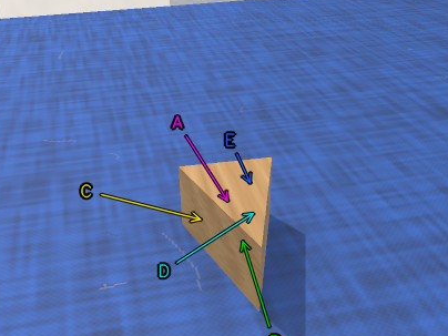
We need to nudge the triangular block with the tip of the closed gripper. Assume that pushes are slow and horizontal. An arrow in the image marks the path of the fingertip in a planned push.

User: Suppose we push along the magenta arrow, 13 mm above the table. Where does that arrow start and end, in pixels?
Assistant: From (186, 136) to (227, 200)

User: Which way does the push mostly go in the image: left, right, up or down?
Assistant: down

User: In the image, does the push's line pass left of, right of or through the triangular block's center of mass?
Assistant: Through it

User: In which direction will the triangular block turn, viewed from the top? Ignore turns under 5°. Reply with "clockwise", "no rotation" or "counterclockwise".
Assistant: no rotation
